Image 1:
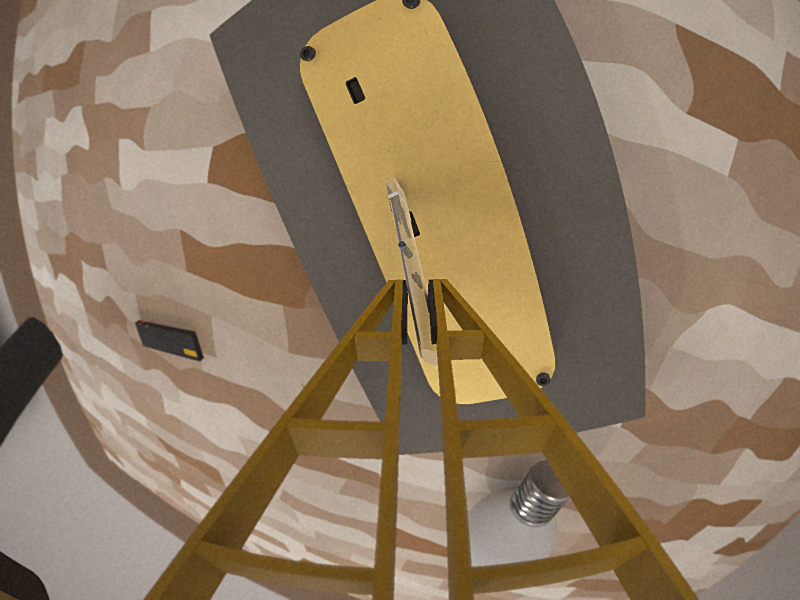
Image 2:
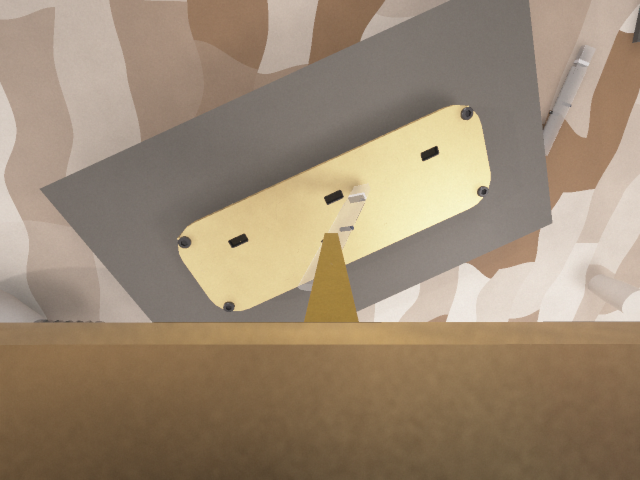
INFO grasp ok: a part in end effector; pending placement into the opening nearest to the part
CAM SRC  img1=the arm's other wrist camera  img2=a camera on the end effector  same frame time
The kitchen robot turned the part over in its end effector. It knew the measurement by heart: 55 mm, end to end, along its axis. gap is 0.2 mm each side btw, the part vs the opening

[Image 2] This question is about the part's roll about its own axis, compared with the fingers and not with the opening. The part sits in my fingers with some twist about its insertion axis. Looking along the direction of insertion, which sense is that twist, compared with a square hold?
Counterclockwise

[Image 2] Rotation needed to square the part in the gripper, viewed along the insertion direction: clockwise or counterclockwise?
Clockwise

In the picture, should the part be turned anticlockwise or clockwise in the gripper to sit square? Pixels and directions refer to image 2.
clockwise

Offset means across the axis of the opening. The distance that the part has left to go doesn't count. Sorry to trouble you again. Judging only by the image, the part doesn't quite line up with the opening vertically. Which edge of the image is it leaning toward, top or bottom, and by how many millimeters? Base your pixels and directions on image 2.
Top, 4.2 mm

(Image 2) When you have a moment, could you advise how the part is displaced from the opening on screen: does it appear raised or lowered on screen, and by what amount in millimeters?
Raised, 4.2 mm

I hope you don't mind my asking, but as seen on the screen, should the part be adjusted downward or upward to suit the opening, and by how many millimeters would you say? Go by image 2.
Downward, 4.2 mm

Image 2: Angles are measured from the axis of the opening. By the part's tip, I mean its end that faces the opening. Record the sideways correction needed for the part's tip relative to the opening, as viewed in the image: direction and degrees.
Left, 29°

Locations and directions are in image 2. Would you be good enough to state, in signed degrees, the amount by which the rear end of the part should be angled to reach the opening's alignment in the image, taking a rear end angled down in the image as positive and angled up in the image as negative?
-22°

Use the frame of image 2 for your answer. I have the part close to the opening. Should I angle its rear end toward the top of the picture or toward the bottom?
Top

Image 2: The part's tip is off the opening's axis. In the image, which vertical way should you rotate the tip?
Down

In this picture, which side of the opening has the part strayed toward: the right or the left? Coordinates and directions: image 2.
It has strayed toward the right.

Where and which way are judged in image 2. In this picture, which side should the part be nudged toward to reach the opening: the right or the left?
It should be nudged toward the left.
